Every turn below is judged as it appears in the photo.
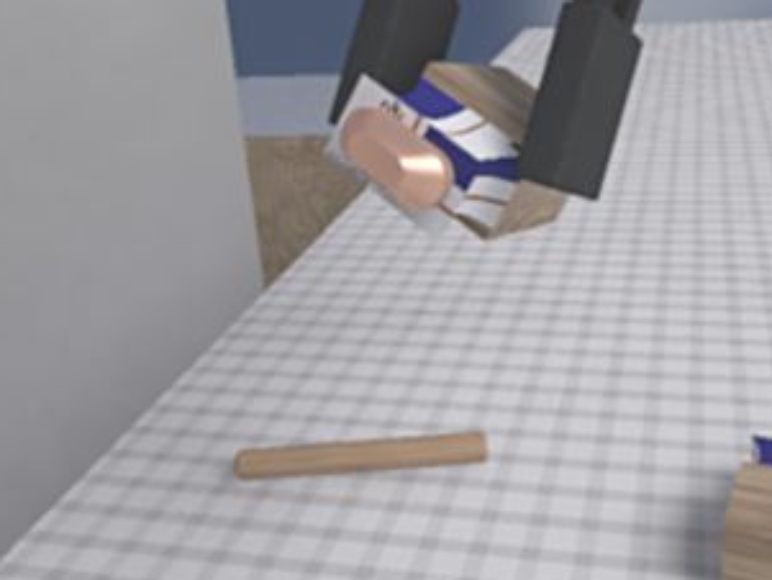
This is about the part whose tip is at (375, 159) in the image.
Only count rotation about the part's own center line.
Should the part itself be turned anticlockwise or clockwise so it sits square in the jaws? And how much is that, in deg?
19° anticlockwise
